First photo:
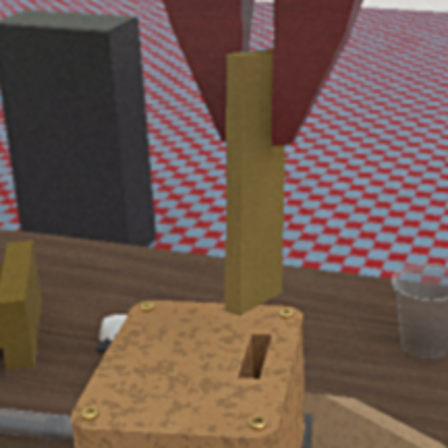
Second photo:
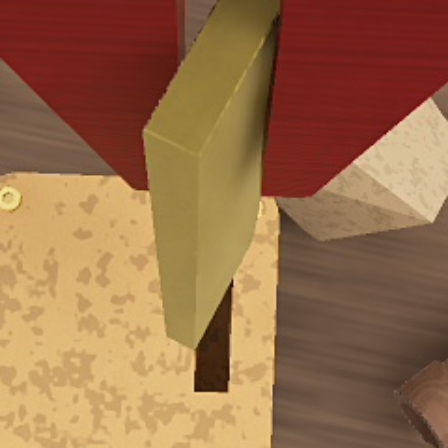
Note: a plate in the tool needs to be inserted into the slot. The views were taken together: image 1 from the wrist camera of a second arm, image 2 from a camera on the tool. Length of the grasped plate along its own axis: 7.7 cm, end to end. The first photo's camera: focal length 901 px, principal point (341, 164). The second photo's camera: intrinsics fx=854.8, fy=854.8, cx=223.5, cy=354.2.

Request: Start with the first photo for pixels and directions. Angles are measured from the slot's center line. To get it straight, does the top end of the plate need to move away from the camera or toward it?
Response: Toward
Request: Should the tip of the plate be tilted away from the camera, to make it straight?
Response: Yes
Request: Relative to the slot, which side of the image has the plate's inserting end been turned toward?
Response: Left
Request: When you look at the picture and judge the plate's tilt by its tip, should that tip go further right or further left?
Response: The tip should go further right.
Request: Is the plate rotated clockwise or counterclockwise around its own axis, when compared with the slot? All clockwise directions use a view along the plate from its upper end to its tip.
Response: Clockwise
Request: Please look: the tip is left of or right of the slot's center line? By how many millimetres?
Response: Right, 0.3 mm
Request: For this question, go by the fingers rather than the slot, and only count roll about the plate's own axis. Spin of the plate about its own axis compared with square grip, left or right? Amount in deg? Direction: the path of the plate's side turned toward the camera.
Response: Left, 25°
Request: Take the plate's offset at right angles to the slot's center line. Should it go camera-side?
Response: Yes.
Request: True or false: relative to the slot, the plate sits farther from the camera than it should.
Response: True
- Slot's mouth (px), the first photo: (255, 355)
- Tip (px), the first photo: (254, 302)
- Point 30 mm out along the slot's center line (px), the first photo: (252, 269)
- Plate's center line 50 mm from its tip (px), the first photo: (256, 142)
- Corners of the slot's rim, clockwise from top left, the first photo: (251, 333), (272, 334), (259, 379), (237, 378)
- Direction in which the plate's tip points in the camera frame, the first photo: [-0.04, 0.97, 0.23]
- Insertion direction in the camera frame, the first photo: [0.00, 0.93, 0.38]
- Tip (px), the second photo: (210, 288)
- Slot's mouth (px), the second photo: (213, 330)
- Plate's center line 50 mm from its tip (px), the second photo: (219, 167)
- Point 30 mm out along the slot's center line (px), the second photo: (213, 314)
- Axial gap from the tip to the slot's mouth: 15.1 mm
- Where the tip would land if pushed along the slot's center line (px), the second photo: (210, 298)
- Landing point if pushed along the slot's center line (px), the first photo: (256, 344)
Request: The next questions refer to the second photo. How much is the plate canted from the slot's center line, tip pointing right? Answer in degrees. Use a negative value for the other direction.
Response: -2
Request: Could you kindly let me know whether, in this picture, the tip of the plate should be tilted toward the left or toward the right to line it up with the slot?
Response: The tip should be tilted toward the right.
